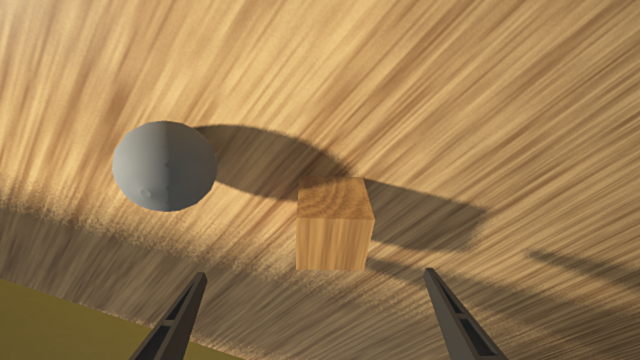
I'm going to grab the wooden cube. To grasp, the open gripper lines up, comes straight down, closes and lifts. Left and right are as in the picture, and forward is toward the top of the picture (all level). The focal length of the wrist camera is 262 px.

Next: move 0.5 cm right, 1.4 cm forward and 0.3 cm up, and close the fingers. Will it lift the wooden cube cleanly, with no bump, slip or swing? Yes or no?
No

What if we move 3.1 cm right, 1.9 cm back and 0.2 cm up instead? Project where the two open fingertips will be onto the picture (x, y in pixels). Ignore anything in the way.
[290, 308] and [489, 304]

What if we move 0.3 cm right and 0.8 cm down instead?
[221, 258] and [425, 255]
